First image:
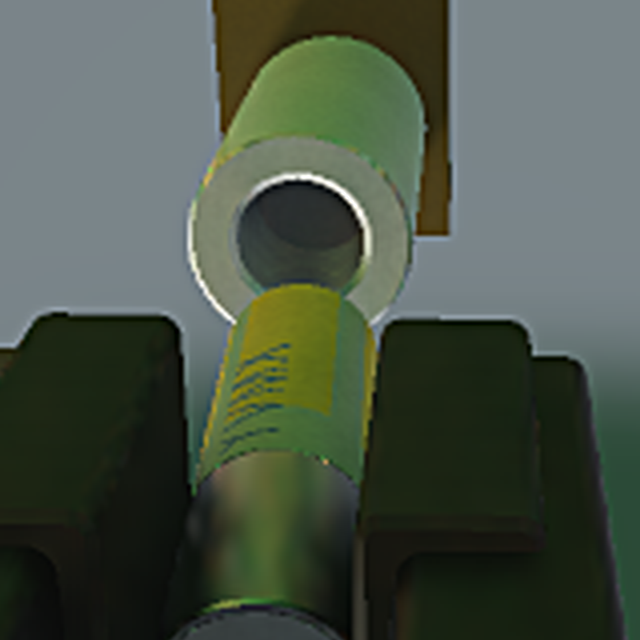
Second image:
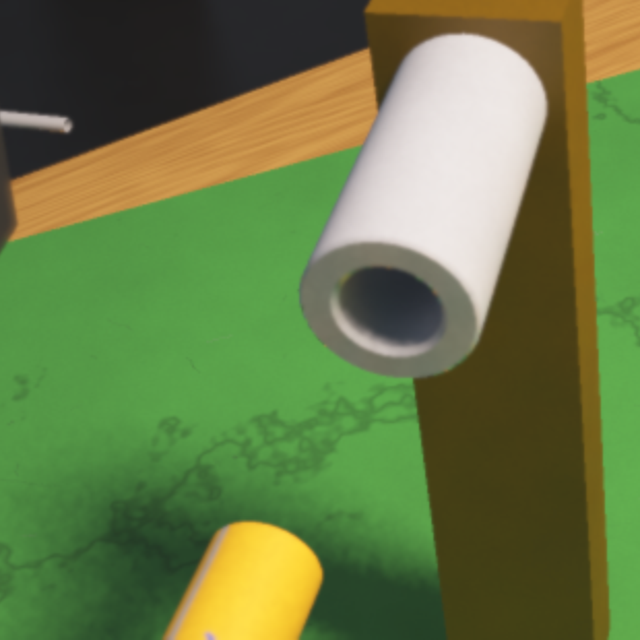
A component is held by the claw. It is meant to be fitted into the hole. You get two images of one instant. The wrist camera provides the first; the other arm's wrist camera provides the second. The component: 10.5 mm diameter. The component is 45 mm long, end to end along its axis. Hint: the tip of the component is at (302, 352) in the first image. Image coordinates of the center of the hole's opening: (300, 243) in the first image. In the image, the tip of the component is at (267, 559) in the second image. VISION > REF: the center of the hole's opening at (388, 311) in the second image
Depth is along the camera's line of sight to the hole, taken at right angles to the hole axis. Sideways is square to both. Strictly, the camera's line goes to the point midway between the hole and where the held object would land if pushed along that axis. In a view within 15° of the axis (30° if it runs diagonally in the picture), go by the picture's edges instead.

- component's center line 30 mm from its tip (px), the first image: (276, 556)
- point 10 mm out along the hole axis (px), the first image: (288, 281)
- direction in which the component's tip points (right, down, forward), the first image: [-0.05, -0.42, 0.91]
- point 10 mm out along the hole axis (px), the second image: (362, 379)
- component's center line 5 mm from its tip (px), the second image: (246, 605)
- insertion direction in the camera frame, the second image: [0.14, -0.53, 0.84]
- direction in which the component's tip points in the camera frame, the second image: [0.19, -0.53, 0.83]
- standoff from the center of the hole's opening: 31 mm
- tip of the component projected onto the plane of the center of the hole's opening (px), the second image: (361, 324)
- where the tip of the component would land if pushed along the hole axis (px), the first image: (335, 220)

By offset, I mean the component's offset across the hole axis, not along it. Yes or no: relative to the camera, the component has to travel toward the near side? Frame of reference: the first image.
No

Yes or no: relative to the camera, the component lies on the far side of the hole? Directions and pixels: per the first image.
No

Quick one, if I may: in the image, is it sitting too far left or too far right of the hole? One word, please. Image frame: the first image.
right

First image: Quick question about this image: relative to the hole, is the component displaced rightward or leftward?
It's displaced rightward.

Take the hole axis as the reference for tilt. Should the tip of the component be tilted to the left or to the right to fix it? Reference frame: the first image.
The tip should be tilted to the right.

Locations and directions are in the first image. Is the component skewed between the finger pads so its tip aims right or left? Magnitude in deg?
left, 3°

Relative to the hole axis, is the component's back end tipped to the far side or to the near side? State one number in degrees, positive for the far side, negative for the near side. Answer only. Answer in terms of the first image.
-1
